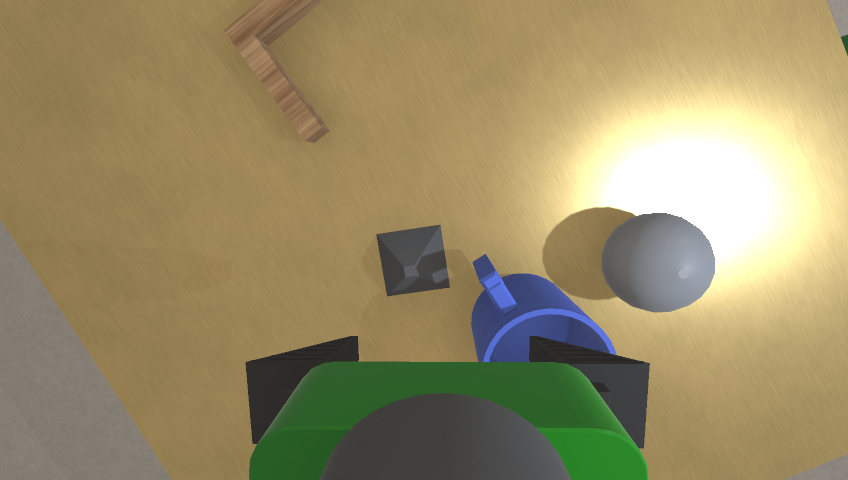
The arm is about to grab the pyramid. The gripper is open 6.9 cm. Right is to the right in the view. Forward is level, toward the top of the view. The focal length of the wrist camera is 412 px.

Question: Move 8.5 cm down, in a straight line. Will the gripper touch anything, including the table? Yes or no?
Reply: No

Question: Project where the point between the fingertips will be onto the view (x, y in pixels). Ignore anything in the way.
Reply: (442, 290)

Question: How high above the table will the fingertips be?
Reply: 8.6 cm
